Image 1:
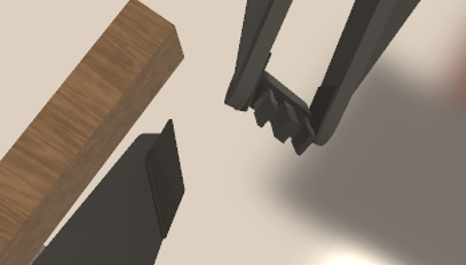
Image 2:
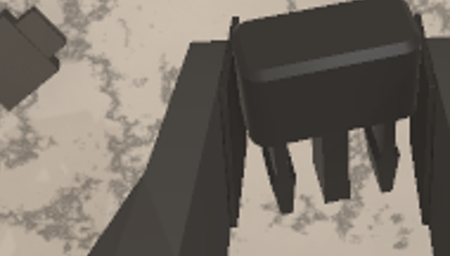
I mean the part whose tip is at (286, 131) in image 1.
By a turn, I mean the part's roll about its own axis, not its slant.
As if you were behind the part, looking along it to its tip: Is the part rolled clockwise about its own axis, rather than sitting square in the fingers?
No
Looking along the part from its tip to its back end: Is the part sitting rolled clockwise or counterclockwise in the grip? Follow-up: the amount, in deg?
13° clockwise
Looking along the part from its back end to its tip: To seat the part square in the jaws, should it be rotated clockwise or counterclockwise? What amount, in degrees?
13° clockwise
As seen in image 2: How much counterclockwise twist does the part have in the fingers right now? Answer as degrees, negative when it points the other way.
13
